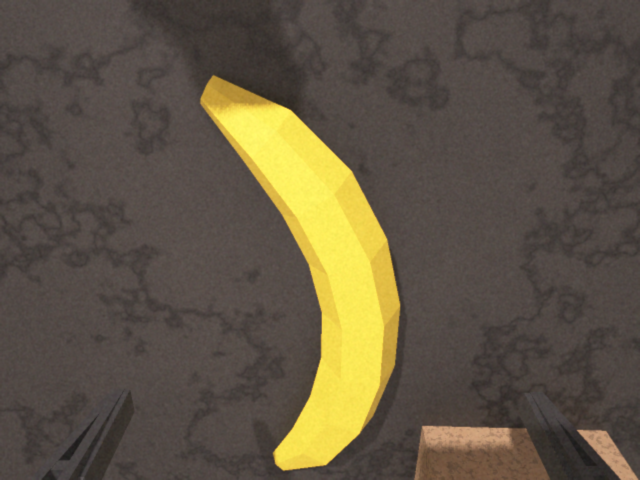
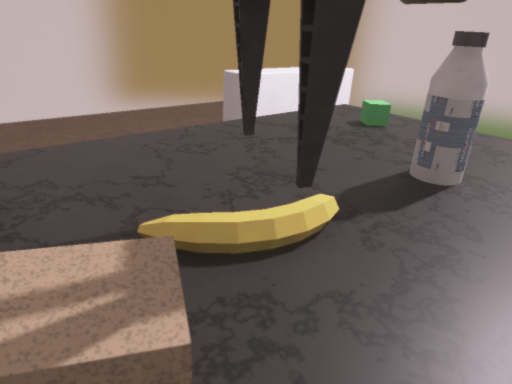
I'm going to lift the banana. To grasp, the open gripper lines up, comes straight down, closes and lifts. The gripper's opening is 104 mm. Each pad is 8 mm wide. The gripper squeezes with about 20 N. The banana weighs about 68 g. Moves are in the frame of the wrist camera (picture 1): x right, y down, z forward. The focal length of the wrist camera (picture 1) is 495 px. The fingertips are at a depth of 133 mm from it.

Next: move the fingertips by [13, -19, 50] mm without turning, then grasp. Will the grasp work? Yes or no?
Yes

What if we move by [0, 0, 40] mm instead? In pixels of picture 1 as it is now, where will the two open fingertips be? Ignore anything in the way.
[175, 363] and [474, 365]
